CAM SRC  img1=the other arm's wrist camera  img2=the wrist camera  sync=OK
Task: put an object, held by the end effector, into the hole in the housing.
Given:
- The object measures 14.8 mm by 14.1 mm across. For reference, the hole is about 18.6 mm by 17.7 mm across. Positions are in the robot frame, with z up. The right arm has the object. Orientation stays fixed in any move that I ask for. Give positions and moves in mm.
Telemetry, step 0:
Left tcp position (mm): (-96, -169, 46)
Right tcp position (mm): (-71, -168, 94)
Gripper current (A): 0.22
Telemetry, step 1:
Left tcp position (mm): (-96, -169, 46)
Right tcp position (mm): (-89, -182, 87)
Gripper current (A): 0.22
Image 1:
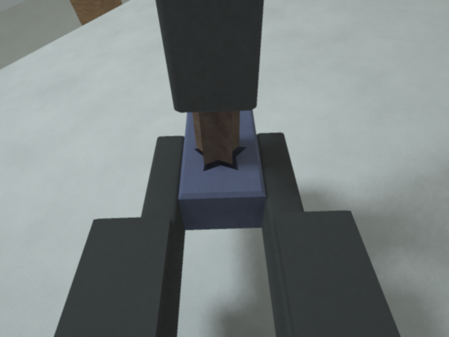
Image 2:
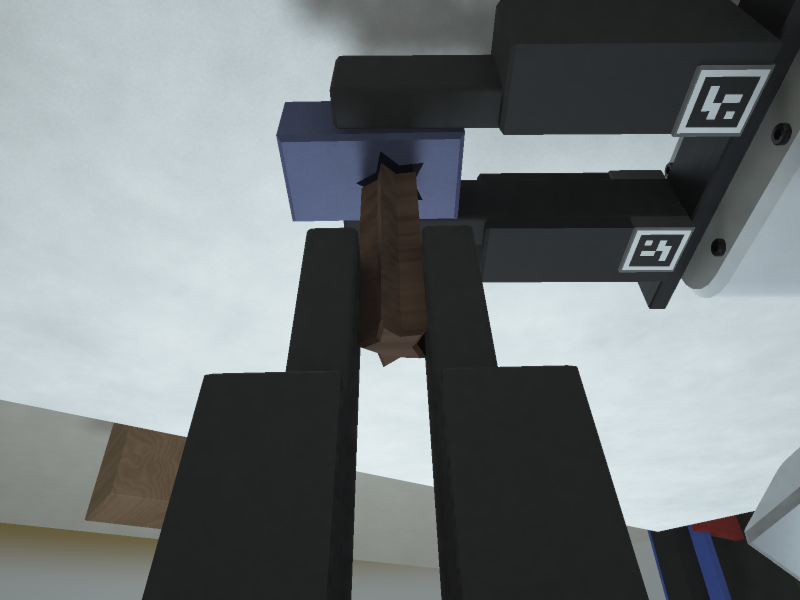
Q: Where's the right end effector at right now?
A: (-89, -182, 87)
